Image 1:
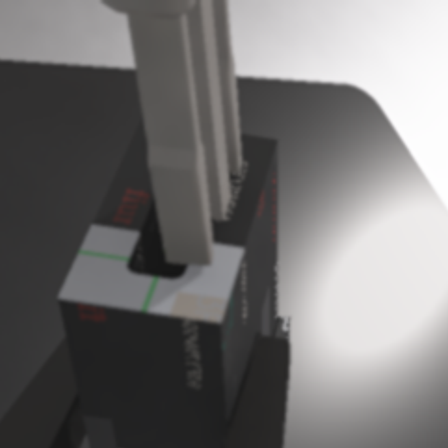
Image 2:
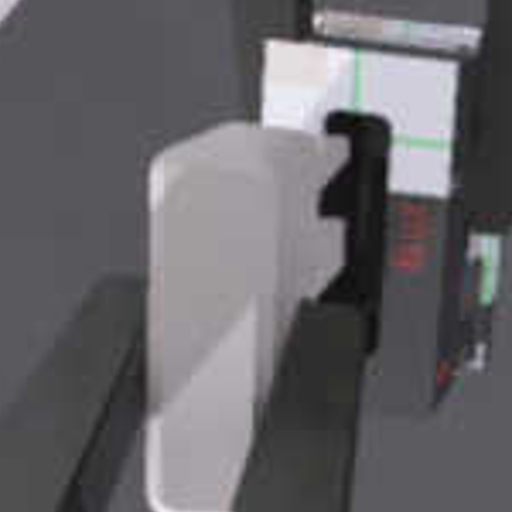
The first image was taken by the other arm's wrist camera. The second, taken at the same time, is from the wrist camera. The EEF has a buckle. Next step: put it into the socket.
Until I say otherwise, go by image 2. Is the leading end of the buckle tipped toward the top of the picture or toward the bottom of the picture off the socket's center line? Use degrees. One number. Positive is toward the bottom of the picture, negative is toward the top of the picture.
0
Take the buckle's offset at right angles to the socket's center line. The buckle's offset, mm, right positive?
-3 mm
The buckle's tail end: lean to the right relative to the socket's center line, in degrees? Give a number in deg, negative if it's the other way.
3
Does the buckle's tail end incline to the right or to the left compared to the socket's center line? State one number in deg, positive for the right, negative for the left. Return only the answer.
3
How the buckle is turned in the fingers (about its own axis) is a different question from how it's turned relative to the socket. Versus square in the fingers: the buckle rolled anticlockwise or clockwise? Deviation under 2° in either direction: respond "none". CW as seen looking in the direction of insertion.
anticlockwise
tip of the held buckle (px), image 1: (206,209)
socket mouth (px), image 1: (178,211)
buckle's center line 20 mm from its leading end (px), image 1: (185,35)
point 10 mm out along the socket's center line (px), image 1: (171,130)
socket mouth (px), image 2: (351,235)
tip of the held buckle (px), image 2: (317,239)
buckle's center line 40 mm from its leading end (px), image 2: (231,322)
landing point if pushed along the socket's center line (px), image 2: (317,239)
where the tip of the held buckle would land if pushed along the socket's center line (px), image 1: (206,211)
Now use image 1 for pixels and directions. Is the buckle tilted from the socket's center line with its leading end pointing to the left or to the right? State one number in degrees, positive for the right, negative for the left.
3
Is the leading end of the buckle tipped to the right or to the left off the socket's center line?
right
